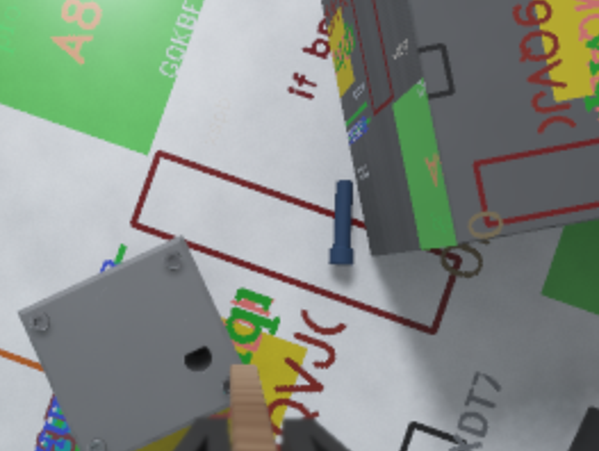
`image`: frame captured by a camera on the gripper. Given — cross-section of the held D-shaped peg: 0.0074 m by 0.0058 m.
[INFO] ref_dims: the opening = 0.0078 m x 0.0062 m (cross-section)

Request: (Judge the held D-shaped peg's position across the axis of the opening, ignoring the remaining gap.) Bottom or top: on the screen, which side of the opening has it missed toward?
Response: bottom
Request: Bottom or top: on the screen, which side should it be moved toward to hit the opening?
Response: top
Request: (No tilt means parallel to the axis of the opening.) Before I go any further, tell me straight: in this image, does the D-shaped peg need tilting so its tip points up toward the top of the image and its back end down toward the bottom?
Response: No
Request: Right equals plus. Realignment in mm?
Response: -11.8 mm
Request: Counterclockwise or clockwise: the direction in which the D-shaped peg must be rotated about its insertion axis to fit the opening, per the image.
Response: counterclockwise
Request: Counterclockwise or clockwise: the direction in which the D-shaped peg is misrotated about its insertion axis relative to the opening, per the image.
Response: clockwise
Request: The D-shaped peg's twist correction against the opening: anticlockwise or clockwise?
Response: The twist correction is anticlockwise.
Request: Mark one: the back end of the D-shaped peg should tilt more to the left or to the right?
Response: right
